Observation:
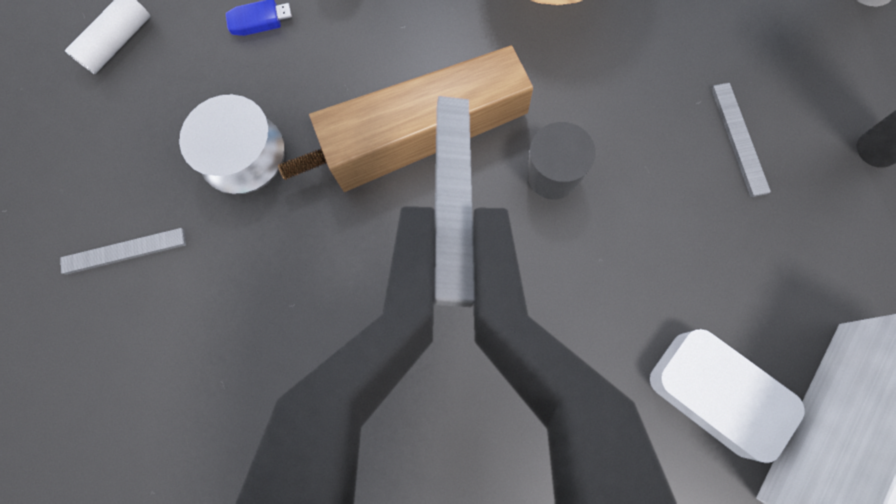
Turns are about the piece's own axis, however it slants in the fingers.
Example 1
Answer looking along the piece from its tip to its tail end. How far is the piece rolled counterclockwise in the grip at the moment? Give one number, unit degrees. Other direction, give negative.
8
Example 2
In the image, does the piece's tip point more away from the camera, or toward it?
Away
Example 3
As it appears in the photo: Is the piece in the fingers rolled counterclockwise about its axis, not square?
No
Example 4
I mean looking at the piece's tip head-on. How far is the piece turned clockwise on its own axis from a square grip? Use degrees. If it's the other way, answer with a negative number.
-8
